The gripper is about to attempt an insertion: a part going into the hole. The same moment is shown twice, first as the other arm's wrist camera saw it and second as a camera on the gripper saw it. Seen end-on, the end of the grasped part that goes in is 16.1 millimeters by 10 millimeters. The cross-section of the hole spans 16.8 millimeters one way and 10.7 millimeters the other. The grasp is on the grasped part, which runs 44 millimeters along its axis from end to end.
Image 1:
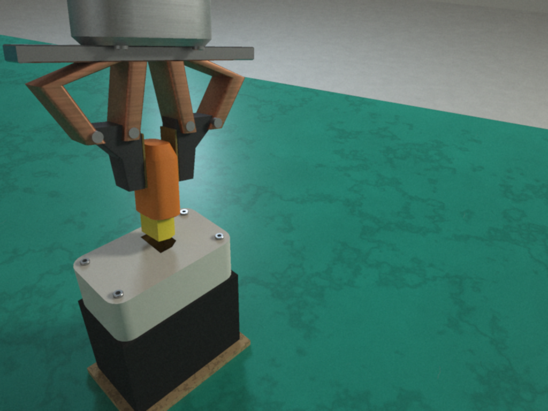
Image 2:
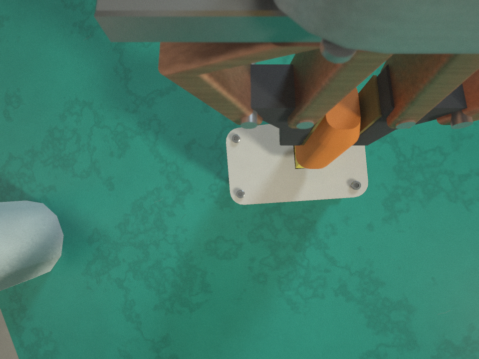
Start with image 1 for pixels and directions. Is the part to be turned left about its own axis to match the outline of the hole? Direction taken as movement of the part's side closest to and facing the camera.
no
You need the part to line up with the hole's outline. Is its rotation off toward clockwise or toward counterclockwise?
It's off toward clockwise.
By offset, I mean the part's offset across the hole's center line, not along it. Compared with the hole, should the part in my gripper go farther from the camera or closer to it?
It should go farther from the camera.
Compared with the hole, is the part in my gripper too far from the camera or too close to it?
It's too close to the camera.
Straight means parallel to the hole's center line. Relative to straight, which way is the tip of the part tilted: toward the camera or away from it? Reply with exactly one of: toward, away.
toward
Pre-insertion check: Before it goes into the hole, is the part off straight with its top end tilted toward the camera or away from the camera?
Its top end is tilted 15° away from the camera.
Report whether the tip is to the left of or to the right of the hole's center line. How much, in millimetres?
0 mm
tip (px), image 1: (159, 234)
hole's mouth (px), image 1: (159, 240)
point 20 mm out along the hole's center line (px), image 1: (154, 205)
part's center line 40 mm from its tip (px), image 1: (153, 150)
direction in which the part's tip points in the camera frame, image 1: [-0.01, 0.95, 0.33]
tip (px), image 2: (305, 151)
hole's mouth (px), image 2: (305, 150)
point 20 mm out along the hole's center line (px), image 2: (308, 145)
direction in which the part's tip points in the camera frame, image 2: [0.00, 0.22, 0.98]
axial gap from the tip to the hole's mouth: 4 mm
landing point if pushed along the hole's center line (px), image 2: (304, 152)
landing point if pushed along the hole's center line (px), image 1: (160, 240)
